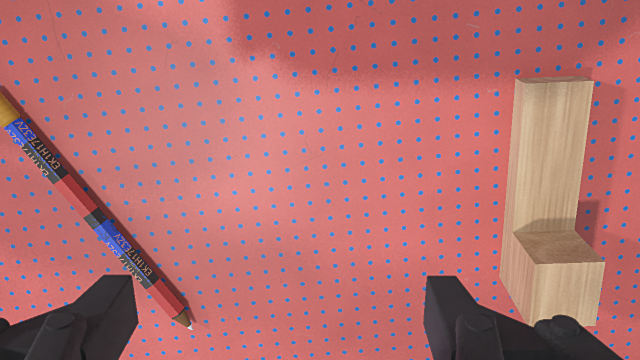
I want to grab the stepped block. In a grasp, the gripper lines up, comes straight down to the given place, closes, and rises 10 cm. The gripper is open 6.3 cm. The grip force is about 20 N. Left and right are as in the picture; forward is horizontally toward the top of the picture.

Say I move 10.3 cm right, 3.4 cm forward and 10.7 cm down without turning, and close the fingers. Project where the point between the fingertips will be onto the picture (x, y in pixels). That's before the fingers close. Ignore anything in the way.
(571, 65)

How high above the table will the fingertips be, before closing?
1.7 cm

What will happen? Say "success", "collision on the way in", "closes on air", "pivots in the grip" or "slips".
closes on air

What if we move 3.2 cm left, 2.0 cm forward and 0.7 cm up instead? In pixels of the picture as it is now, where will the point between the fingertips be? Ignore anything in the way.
(108, 230)
